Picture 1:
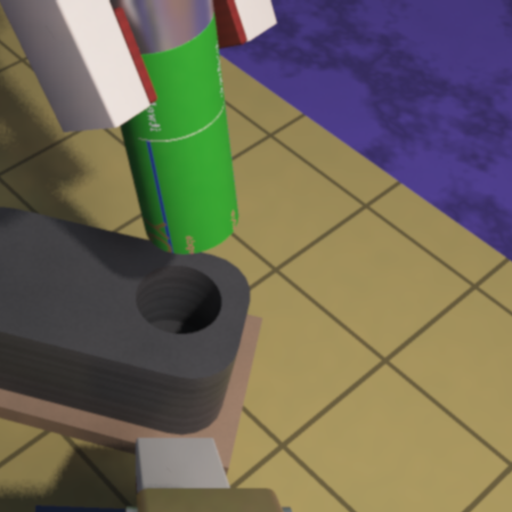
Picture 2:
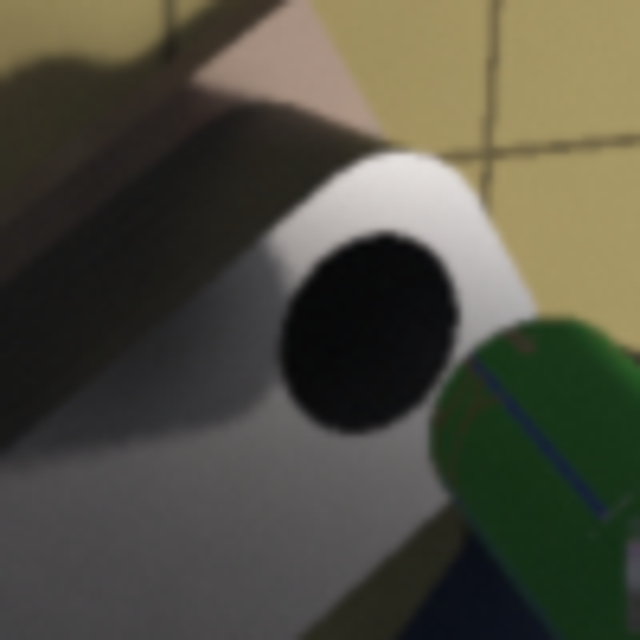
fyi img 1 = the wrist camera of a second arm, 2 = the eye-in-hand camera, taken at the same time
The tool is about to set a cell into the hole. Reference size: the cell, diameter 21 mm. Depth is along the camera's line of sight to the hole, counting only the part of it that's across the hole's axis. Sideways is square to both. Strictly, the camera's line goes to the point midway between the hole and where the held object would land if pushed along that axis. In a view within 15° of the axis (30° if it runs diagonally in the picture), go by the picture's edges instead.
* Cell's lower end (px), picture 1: x=191, y=220
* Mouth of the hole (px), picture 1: x=178, y=298
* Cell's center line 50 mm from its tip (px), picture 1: x=154, y=17
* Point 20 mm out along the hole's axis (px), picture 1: x=187, y=245
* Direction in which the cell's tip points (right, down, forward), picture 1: [0.21, 0.61, 0.76]
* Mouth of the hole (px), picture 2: x=371, y=333
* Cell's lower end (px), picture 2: x=532, y=417
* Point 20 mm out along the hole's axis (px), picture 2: x=481, y=390
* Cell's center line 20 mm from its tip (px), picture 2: x=621, y=522
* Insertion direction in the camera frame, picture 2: [-0.59, -0.23, 0.77]
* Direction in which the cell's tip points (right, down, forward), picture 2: [-0.40, -0.38, 0.84]
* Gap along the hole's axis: 28.4 mm
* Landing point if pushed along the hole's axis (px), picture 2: x=371, y=333
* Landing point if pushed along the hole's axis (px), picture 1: x=178, y=298
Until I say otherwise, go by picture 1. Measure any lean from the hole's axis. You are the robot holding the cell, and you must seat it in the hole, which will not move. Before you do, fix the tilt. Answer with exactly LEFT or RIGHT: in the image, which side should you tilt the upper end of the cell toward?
RIGHT
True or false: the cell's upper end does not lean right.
true
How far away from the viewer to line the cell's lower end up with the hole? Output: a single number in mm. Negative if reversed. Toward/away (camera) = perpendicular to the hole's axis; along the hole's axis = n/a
0.0
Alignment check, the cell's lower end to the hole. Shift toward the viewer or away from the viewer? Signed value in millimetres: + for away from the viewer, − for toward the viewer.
0.0
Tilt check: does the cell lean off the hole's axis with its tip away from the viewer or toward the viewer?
Toward
